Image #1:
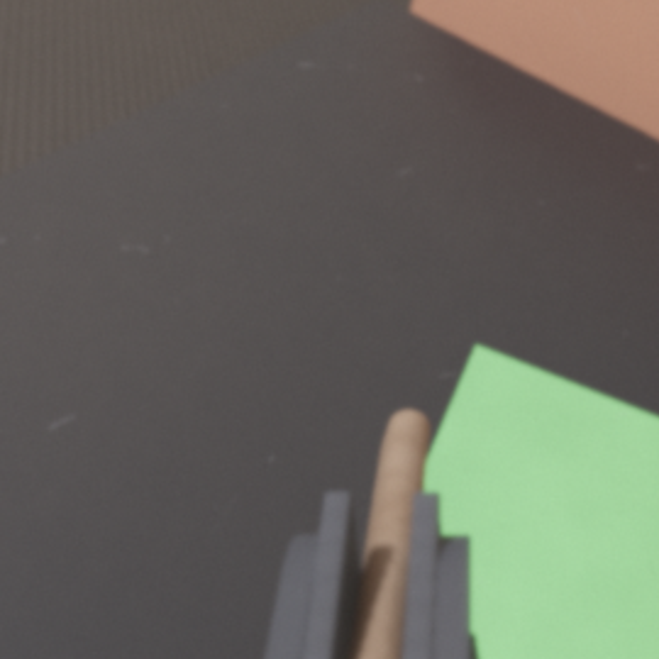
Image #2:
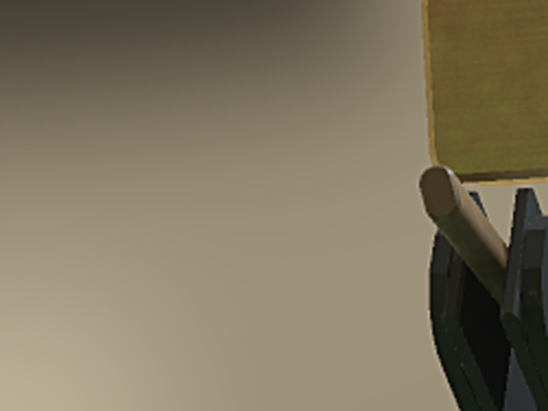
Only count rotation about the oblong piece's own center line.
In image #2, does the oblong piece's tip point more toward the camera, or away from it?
toward
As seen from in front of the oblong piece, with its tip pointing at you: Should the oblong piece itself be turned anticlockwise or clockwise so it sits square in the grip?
clockwise
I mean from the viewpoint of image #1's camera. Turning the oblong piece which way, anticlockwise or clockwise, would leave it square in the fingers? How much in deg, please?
17° anticlockwise
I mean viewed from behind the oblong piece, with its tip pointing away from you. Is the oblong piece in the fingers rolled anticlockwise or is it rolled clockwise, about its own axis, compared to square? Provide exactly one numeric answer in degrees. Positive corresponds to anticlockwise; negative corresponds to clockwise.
-17
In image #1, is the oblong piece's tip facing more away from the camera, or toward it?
away
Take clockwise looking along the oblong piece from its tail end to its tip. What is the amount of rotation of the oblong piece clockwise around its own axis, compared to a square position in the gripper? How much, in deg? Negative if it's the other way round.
17
